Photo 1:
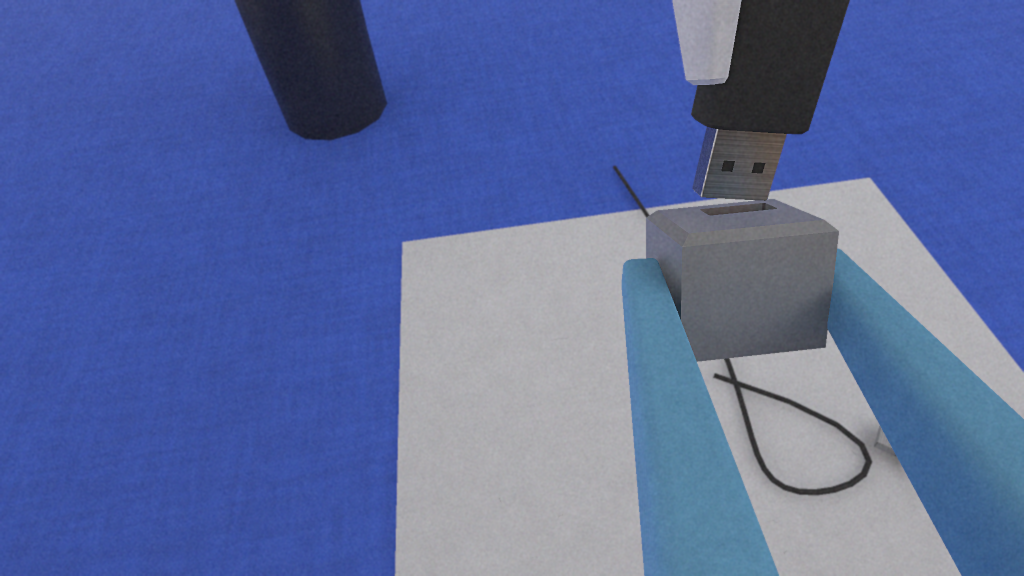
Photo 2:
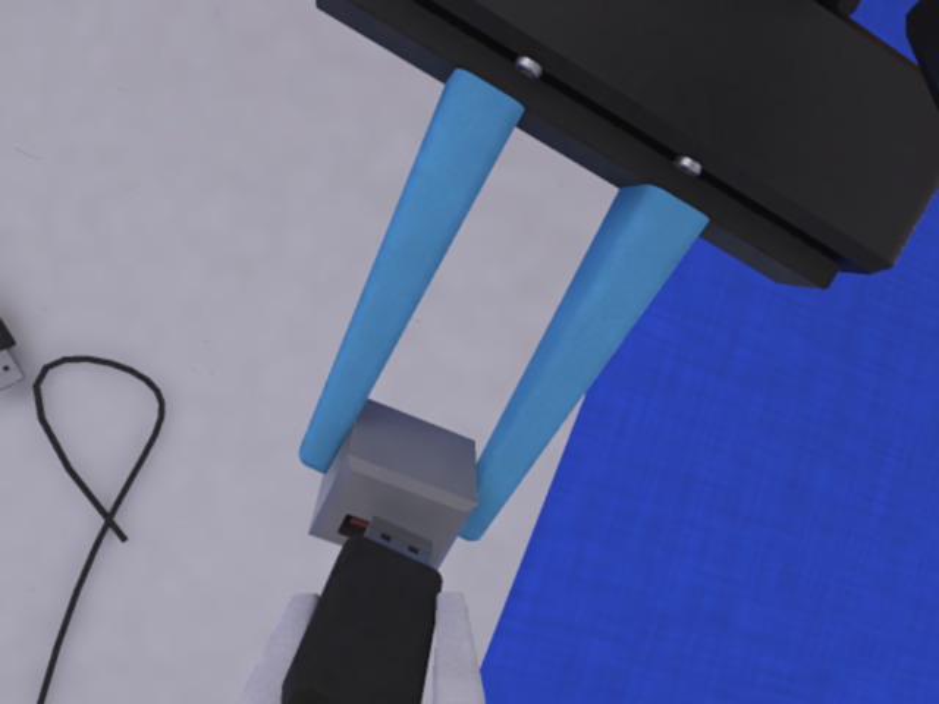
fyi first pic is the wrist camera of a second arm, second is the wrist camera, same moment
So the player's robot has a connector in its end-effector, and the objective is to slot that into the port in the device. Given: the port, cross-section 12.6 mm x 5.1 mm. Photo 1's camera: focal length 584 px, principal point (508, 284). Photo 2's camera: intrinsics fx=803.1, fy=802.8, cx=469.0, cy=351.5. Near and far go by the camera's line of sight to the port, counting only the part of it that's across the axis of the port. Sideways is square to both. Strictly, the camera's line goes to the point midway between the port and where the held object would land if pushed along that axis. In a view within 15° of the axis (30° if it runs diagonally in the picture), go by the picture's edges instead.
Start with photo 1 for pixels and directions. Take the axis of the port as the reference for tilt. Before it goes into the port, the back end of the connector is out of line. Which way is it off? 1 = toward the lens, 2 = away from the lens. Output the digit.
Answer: 1

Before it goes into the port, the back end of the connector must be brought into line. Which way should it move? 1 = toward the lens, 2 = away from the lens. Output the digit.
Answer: 2

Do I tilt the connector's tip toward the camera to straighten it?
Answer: Yes.

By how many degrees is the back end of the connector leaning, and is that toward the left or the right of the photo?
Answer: 11°, toward the right.

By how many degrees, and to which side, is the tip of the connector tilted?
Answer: 11° to the left

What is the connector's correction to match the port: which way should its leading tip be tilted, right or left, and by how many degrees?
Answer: Right, 11 degrees

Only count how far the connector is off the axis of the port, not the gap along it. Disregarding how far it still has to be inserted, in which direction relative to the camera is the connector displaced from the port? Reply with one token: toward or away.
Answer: toward

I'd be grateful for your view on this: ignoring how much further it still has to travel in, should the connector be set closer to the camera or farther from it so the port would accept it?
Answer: farther

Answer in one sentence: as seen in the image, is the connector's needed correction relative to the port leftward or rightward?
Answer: Its needed correction is rightward.
